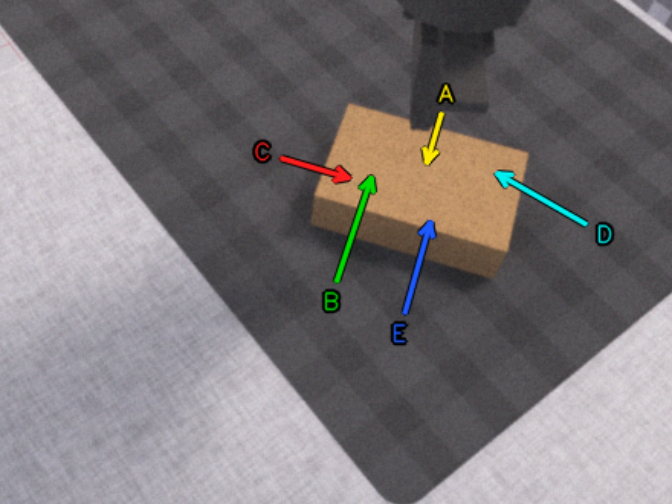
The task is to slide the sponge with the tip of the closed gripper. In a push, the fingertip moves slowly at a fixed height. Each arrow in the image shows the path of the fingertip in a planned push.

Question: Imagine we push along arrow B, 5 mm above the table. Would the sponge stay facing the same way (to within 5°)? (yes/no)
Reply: no

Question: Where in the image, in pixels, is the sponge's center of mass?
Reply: (419, 188)

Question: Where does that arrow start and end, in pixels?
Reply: From (336, 280) to (371, 178)
